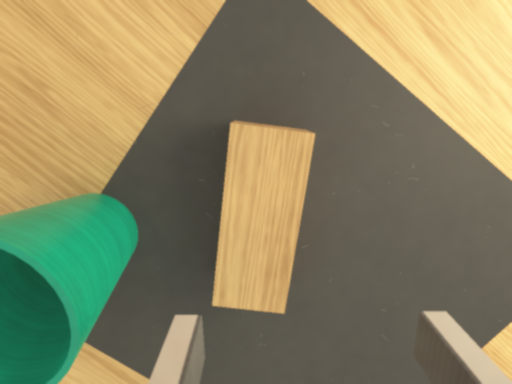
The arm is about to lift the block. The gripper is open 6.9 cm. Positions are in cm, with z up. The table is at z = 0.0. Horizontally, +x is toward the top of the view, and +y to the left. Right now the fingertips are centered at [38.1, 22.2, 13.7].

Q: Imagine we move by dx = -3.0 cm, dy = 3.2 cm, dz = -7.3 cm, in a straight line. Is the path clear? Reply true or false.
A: true

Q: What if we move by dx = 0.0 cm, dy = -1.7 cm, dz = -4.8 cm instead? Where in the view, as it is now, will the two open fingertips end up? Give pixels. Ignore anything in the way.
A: [256, 264] and [402, 262]

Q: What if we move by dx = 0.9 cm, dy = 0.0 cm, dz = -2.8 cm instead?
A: [214, 267] and [383, 265]

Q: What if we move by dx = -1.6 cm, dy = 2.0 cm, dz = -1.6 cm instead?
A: [161, 341] and [339, 339]

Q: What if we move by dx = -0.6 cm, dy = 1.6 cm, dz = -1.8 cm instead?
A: [170, 317] and [349, 315]

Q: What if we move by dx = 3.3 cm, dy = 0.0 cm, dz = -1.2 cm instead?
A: [205, 229] and [411, 226]

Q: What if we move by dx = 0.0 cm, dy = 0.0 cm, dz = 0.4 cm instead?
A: [201, 345] and [422, 342]
